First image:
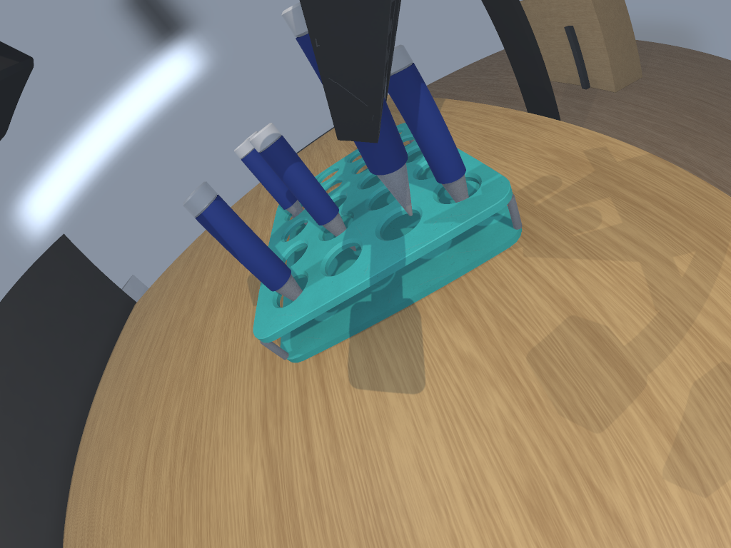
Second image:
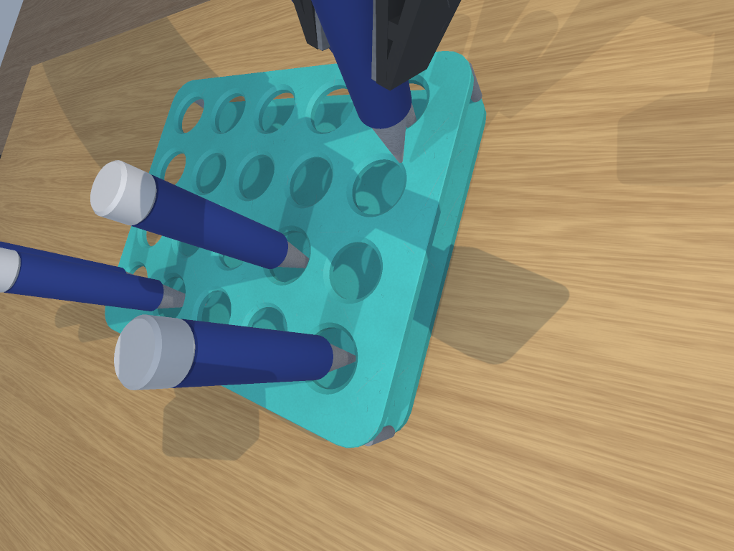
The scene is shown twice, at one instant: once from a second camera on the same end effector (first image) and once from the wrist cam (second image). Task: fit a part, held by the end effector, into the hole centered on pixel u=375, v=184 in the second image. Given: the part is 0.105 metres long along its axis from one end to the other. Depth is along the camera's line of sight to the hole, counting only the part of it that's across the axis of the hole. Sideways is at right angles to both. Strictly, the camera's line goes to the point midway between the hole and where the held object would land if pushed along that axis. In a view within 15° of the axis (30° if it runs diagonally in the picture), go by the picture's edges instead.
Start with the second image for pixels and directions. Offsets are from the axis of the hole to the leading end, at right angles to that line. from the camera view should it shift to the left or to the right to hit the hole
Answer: to the left

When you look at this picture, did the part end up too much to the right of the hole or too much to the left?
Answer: right

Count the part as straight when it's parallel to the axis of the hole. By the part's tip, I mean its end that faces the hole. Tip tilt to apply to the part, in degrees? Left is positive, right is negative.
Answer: -11.9°

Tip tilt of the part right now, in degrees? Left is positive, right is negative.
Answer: +11.9°

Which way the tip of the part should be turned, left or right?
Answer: It should be turned to the right.
